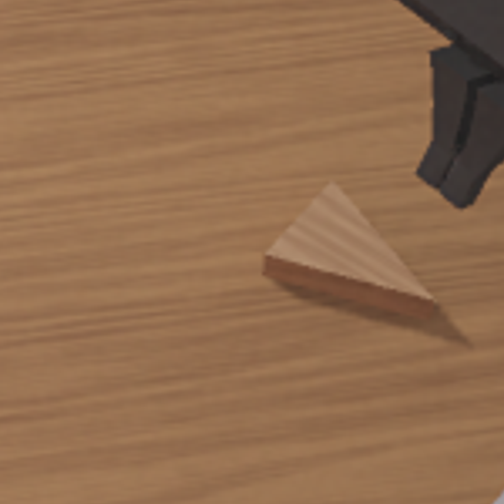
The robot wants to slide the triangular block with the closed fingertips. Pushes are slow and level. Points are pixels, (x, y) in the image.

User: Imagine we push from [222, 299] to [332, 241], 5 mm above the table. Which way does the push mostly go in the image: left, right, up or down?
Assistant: right

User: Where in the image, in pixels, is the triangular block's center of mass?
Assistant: [341, 254]

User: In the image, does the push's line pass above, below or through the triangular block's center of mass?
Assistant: Above it

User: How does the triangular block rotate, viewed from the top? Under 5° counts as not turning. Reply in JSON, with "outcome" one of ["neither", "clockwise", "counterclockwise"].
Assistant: {"outcome": "clockwise"}
